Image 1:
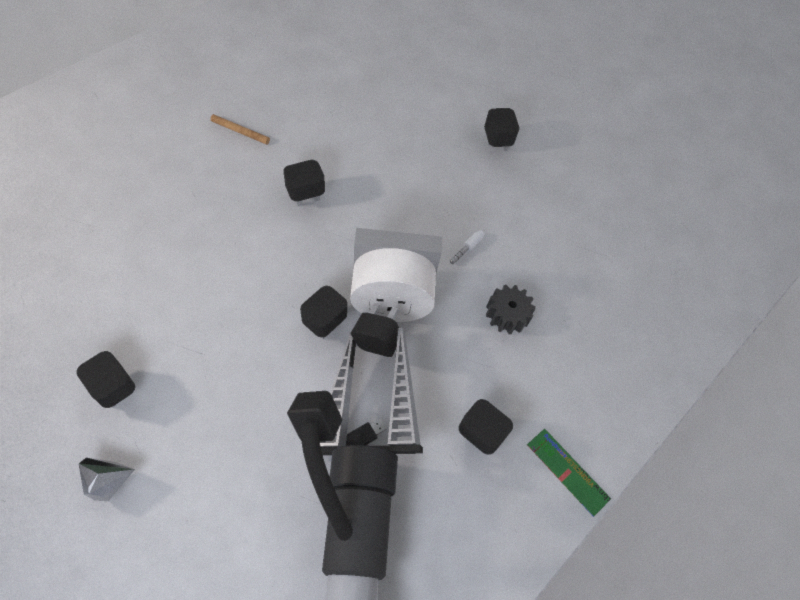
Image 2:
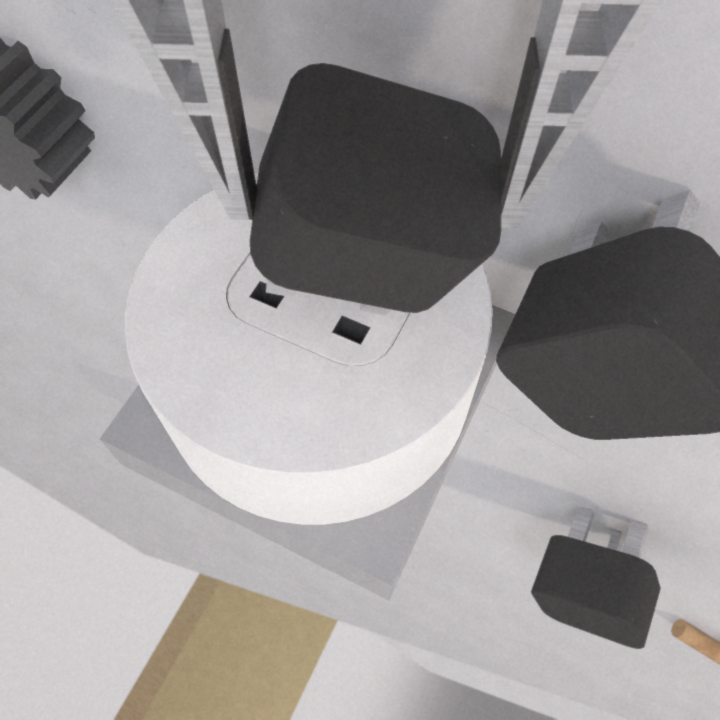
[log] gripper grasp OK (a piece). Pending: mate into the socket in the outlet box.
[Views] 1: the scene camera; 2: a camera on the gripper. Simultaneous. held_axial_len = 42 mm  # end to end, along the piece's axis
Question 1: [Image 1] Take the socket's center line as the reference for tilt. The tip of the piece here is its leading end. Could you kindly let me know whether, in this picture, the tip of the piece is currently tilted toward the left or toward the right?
The tip is tilted toward the right.

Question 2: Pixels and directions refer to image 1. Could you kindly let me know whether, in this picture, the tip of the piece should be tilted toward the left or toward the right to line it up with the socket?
The tip should be tilted toward the left.

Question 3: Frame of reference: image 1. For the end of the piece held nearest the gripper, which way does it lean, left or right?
left

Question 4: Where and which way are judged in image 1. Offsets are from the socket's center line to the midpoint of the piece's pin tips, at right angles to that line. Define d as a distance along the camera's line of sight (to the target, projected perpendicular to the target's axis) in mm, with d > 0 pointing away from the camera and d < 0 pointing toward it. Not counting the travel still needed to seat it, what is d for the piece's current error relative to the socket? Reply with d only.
2.0

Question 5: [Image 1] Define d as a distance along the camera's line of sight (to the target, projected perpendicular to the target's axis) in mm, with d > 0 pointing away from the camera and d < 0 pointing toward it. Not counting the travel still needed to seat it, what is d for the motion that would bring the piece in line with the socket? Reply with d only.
-2.0

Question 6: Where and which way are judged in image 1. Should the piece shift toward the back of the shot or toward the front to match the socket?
Toward the front

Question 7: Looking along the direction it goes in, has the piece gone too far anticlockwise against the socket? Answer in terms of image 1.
Yes

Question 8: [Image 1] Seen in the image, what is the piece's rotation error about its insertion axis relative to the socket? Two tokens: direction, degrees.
anticlockwise 24.2

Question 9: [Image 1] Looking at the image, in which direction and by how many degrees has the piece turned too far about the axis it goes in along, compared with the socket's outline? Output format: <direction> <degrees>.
counterclockwise 24.2
